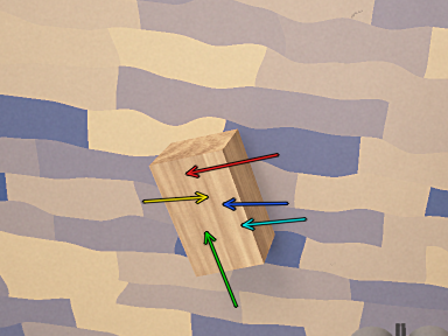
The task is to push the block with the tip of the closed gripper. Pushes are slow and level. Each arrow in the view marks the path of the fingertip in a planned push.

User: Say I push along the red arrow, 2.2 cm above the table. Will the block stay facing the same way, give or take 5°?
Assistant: No.
